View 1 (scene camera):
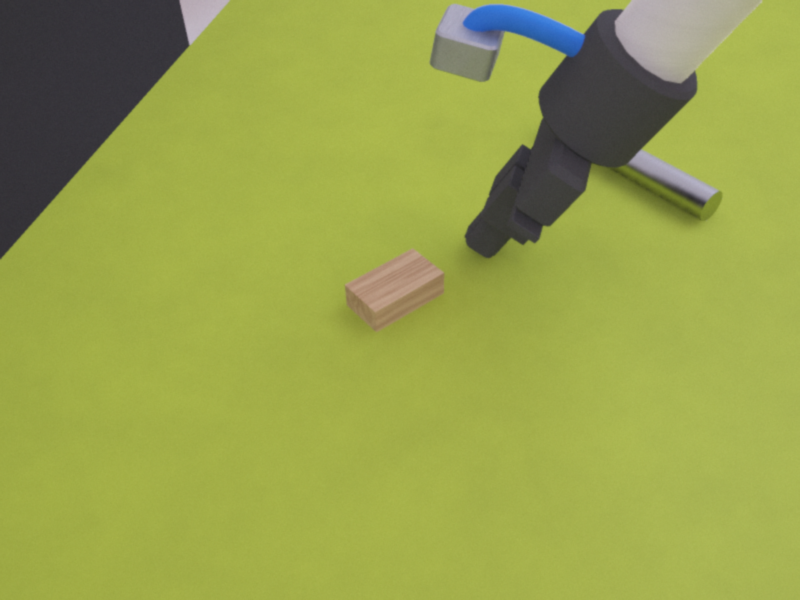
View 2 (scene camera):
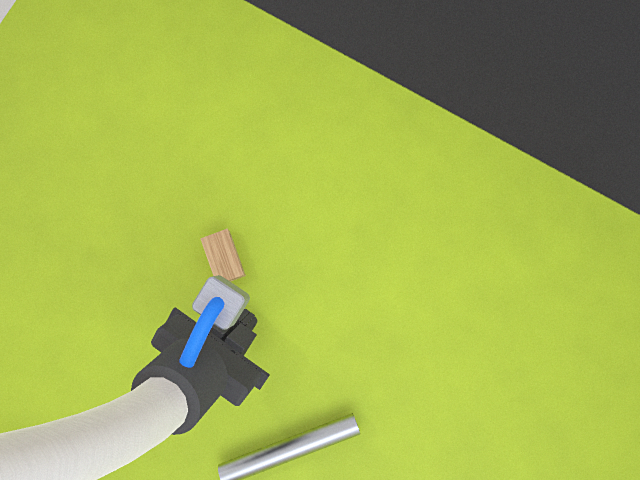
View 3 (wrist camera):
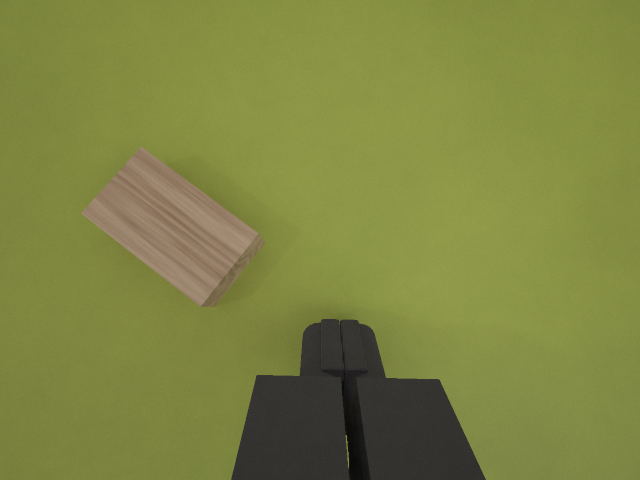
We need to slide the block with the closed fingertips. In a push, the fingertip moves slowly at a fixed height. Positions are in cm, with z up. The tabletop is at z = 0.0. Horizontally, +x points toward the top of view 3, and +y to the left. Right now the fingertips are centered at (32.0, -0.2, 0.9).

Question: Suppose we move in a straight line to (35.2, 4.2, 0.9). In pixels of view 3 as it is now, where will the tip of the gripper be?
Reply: (228, 266)

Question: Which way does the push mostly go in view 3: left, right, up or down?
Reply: left

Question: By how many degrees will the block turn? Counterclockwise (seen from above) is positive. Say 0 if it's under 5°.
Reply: 0
